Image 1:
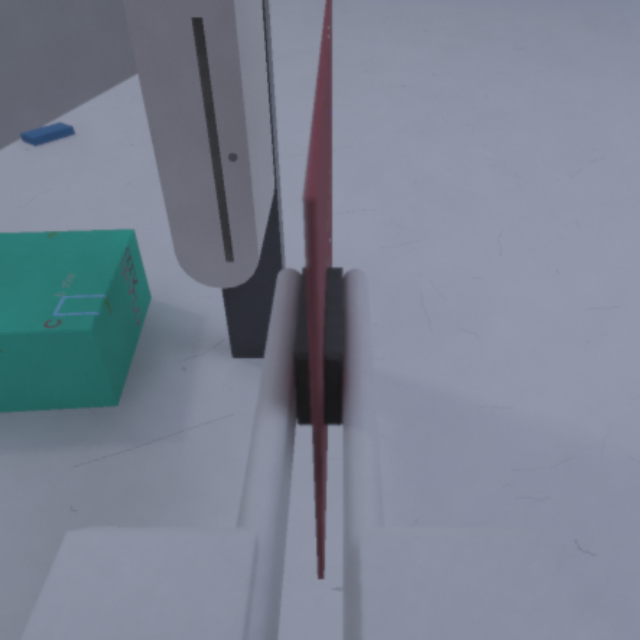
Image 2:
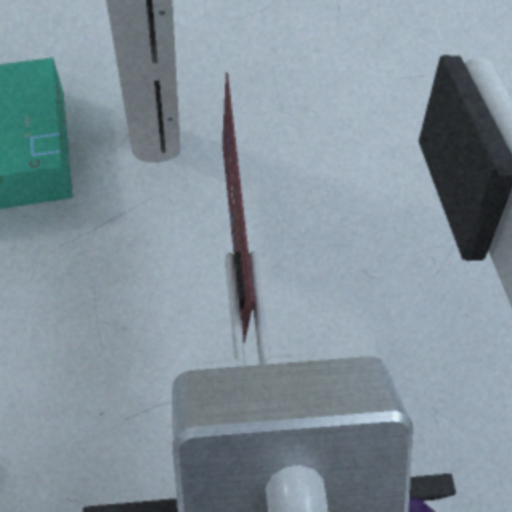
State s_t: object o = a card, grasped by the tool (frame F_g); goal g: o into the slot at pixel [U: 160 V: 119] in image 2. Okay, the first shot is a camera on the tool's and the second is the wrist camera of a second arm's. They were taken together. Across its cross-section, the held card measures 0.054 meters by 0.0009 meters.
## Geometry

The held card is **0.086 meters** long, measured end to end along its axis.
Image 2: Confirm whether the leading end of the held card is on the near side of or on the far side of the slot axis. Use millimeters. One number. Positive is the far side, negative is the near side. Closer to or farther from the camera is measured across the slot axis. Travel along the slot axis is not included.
-6
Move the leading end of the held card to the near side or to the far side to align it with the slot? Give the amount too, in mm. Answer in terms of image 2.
6 mm to the far side
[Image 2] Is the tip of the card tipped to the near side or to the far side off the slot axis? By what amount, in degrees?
1° to the near side
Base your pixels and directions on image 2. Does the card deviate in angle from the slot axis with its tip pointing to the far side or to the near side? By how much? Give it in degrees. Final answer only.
1° to the near side
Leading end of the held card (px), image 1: [330, 132]
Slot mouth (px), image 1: [215, 156]
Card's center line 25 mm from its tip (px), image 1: [328, 182]
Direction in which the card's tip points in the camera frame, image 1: [-0.01, -0.65, 0.76]
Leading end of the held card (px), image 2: [224, 110]
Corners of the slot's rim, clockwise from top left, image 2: [153, 80], [159, 80], [166, 152], [161, 153]
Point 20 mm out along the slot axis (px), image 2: [163, 162]
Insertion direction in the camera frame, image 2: [-0.08, -0.86, 0.50]
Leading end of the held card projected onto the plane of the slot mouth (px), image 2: [224, 106]
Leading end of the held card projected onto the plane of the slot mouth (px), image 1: [330, 129]
